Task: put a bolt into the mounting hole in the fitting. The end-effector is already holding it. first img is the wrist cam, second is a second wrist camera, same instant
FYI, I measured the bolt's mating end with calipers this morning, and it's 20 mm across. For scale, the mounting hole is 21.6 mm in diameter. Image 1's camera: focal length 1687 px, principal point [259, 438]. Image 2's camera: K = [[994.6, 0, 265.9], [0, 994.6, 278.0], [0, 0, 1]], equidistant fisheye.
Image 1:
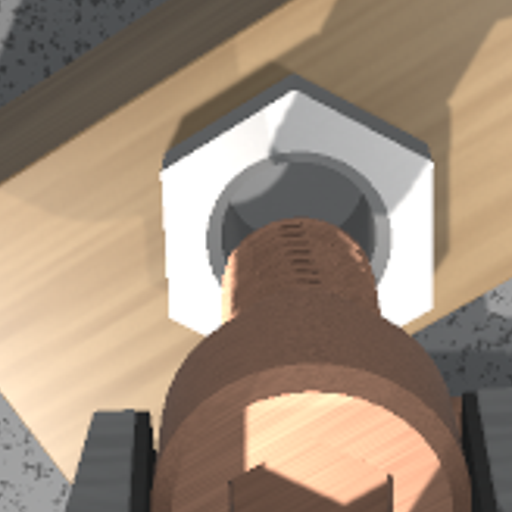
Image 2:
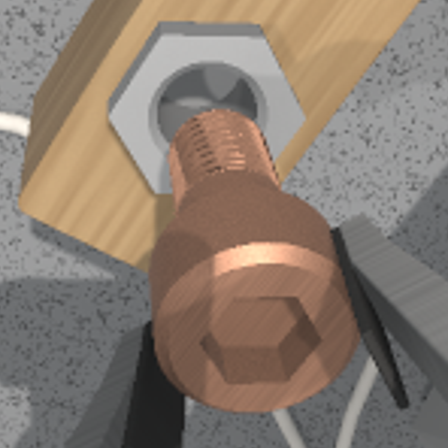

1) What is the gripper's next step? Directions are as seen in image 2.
It's lined up and straight, so guide it straight in.
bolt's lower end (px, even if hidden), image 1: [299, 287]
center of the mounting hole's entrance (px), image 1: [298, 241]
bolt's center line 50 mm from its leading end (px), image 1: [309, 464]
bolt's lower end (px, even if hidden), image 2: [217, 152]
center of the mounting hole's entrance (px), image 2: [208, 117]
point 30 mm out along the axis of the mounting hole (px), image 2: [223, 183]
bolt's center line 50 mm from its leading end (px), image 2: [250, 296]
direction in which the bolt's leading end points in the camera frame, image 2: [-0.14, -0.55, 0.82]
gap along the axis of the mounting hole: 17.3 mm
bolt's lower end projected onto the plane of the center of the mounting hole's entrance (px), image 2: [209, 116]
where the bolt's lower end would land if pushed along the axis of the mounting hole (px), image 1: [296, 241]
